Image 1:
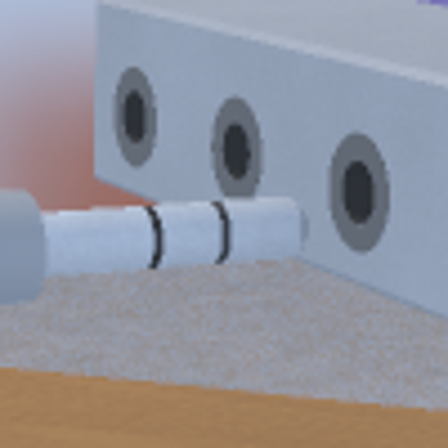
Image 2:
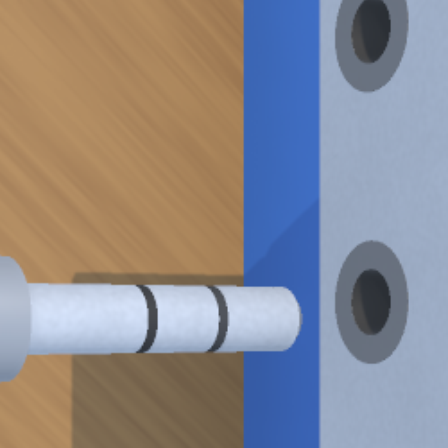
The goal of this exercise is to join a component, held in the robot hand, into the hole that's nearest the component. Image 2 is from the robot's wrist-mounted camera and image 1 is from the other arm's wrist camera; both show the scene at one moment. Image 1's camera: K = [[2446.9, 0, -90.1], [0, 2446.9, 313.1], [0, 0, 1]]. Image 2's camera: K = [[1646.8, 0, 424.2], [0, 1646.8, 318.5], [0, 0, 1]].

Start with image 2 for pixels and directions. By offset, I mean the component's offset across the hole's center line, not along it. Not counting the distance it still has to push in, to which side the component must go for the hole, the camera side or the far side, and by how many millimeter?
To the camera side, 2.7 mm.
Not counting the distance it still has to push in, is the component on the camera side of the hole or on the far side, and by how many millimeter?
On the far side, 2.7 mm.
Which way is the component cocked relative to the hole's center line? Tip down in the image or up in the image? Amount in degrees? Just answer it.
0.0 degrees
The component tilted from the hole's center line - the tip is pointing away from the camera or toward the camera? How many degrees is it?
0.0 degrees
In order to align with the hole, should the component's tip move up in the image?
yes
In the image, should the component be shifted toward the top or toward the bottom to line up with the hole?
Toward the top
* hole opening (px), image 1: (358, 192)
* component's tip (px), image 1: (296, 226)
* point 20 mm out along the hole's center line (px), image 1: (184, 204)
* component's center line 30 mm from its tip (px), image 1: (24, 246)
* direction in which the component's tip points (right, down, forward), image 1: [0.94, -0.08, 0.33]
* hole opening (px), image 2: (370, 302)
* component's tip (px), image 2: (289, 318)
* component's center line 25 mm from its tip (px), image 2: (56, 318)
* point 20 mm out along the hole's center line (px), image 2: (198, 300)
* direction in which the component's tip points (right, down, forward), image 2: [0.79, 0.00, 0.62]
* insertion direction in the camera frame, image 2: [0.79, 0.00, 0.62]
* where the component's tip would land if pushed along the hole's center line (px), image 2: (355, 318)
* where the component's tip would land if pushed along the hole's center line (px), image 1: (365, 221)
